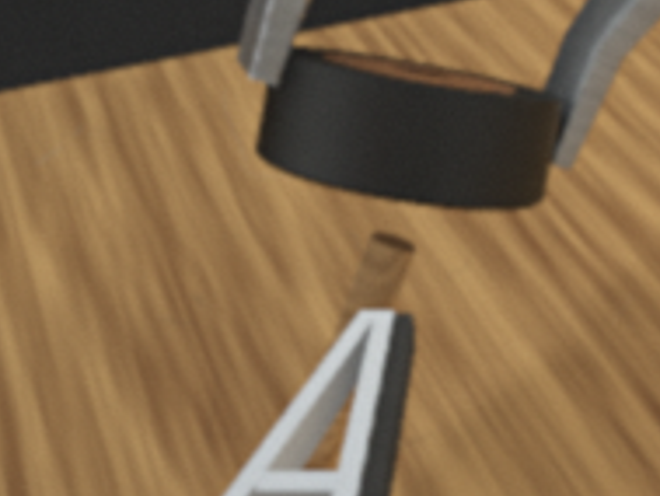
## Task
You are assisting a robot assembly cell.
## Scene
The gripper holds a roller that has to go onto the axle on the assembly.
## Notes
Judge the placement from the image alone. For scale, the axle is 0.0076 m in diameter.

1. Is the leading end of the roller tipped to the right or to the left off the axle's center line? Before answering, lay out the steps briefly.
Leading end at (401, 175)
10 mm back along its center line: (413, 114)
If it were straight, that would be at (423, 117)
The difference has a component of 10.9 px to the left
At about 6.27 px/mm, that's 10.9 / 6.27 = 1.7 mm
Its tail end leans asin(1.7 / 10) = 10° that way, so its leading end points to the right
Final answer: right
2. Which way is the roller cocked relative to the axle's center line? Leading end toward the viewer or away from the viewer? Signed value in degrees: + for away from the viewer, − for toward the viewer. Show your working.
If it were straight, the roller would be seen about 78° from end-on
It's seen about 80° from end-on
Its tail end leans 80 - 78 = 2° away from the viewer, so its leading end points toward the viewer
Final answer: -2
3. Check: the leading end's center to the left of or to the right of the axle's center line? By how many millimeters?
left, 2.5 mm
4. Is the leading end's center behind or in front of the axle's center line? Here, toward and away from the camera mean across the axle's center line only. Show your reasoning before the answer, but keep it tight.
Leading end at (401, 175), axle at (393, 241)
Gap along the axis ≈ 9.5 mm
Pushed straight on, it lands at (381, 230)
Its miss has a component of 6.7 px away from the viewer
Scale that way ≈ 1.71 px/mm
Offset = 6.7 / 1.71 = 3.9 mm
Final answer: behind
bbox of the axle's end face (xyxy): [371, 231, 416, 251]
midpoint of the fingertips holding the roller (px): (411, 116)
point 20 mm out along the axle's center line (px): (438, 124)
